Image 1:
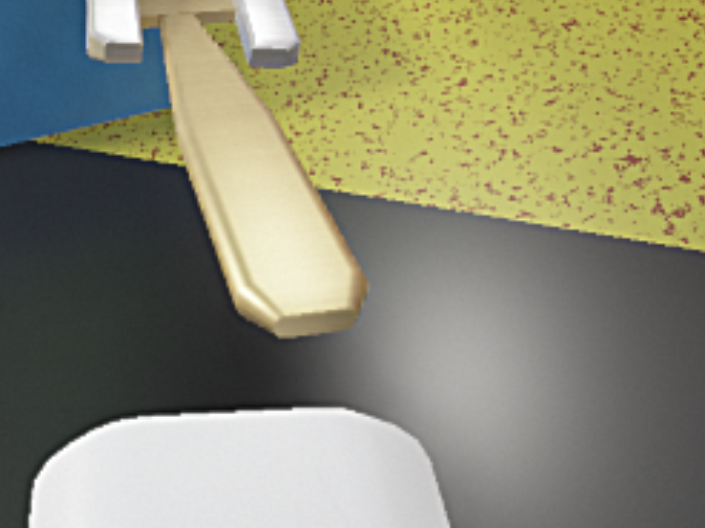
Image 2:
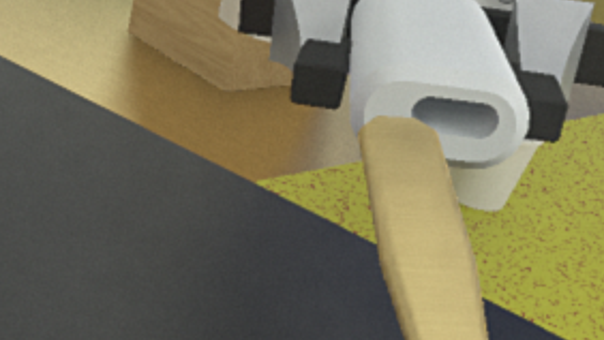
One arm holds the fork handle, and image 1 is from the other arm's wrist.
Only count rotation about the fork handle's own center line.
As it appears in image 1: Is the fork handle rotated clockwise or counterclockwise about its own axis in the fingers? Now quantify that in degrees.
5° counterclockwise
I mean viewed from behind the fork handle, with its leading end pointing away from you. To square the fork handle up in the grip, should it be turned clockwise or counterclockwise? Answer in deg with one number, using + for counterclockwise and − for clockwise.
5
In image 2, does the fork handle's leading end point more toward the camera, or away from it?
Away
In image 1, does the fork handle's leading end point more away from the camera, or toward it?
Toward
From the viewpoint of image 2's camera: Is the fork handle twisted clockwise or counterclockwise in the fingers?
Clockwise
